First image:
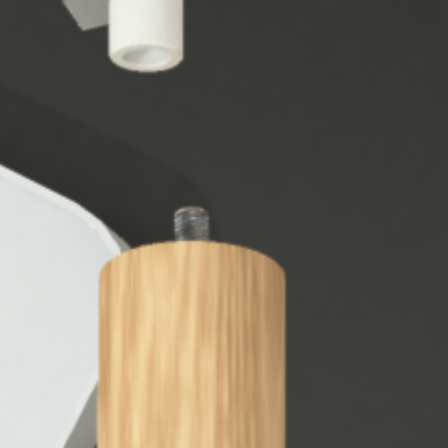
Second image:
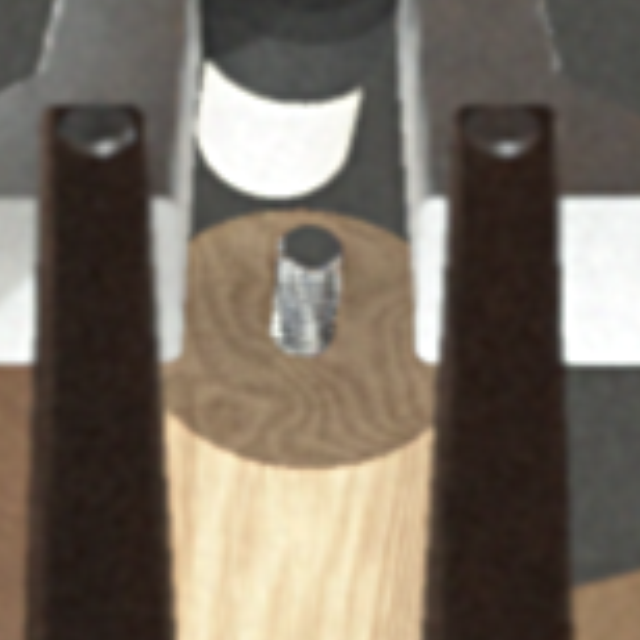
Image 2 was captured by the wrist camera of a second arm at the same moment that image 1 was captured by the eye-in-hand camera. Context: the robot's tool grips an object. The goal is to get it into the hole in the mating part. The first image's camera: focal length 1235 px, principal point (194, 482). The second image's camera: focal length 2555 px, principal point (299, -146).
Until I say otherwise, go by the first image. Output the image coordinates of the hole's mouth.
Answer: (146, 58)

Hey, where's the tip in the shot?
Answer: (192, 214)

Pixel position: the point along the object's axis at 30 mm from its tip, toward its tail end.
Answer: (191, 383)

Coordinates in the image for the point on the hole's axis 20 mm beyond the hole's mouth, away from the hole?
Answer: (146, 175)

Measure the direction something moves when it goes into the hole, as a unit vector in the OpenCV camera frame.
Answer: [0.00, -1.00, 0.05]

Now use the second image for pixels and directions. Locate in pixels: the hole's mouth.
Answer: (272, 133)

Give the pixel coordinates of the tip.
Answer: (311, 246)

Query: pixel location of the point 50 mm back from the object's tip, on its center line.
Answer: (281, 576)

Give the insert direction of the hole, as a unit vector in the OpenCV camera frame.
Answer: [0.12, -0.65, -0.75]

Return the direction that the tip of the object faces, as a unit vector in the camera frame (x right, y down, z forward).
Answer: [0.06, -0.77, -0.63]

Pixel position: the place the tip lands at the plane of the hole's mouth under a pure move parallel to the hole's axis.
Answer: (348, 82)

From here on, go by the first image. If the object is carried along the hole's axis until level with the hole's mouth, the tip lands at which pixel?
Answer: (192, 66)

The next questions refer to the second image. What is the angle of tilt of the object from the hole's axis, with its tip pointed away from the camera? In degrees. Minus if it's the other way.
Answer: 9

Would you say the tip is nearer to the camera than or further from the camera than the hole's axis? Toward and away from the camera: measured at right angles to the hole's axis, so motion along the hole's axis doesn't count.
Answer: further

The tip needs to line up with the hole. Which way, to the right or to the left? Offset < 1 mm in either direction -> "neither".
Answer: left

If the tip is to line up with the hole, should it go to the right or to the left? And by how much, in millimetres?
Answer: left, 5.2 mm

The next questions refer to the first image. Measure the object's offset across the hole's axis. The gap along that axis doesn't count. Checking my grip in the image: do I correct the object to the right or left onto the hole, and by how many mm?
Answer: Left, 7.8 mm

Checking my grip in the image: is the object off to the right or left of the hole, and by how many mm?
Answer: Right, 7.8 mm
